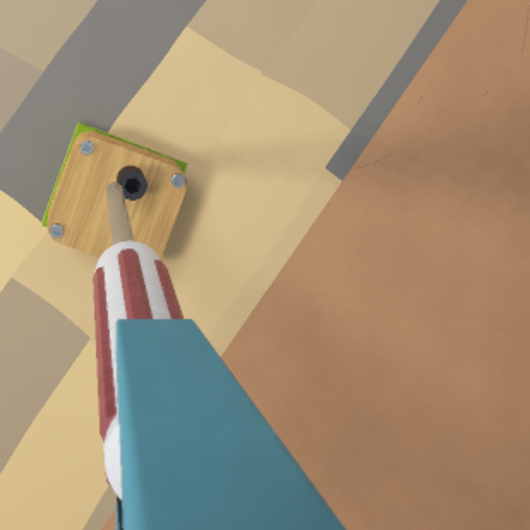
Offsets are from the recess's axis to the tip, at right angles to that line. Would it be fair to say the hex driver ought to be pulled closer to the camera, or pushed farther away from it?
pushed
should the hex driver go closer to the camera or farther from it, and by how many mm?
farther from the camera, 6.7 mm
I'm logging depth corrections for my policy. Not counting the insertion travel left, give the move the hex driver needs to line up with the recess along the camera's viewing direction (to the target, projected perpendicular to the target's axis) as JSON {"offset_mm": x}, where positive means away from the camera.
{"offset_mm": 6.7}
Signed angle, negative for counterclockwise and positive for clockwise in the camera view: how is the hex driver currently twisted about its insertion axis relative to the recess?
-20°
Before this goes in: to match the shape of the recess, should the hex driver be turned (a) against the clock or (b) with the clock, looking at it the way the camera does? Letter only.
b
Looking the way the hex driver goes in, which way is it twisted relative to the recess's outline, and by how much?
Counterclockwise, 20°
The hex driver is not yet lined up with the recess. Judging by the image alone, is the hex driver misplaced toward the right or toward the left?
Toward the left
